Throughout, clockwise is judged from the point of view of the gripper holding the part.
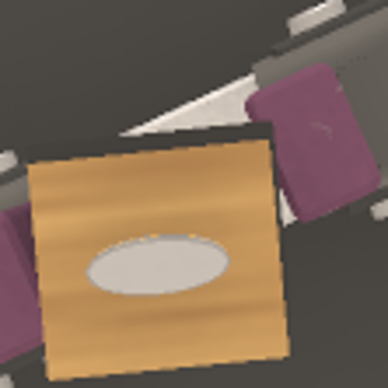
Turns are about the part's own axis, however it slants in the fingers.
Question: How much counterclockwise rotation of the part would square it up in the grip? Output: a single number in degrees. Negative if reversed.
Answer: -19
